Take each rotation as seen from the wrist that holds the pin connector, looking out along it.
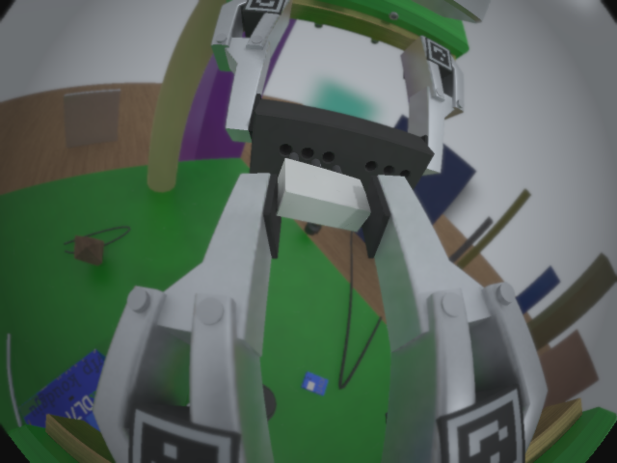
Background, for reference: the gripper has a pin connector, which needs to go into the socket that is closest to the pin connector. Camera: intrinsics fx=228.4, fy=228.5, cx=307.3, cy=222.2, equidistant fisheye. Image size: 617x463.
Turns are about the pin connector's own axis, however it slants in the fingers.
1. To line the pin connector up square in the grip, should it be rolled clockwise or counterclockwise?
Counterclockwise

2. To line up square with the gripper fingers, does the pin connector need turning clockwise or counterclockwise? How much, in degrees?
20.5° counterclockwise
